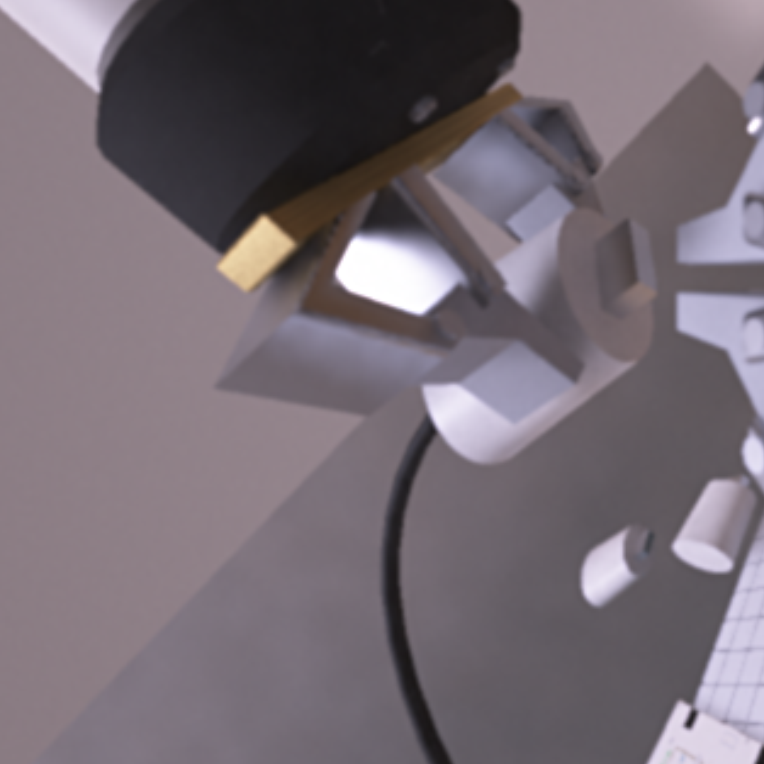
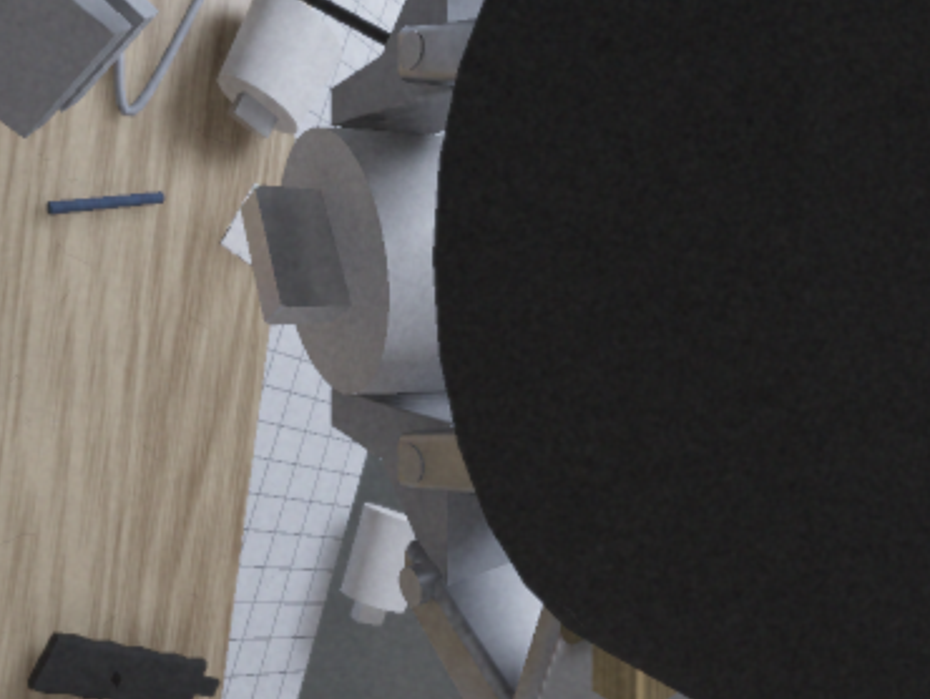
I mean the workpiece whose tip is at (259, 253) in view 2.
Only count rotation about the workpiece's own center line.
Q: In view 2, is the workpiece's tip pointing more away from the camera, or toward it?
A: Toward
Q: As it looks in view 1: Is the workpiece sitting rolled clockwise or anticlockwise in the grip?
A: Anticlockwise
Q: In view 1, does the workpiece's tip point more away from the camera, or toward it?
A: Toward
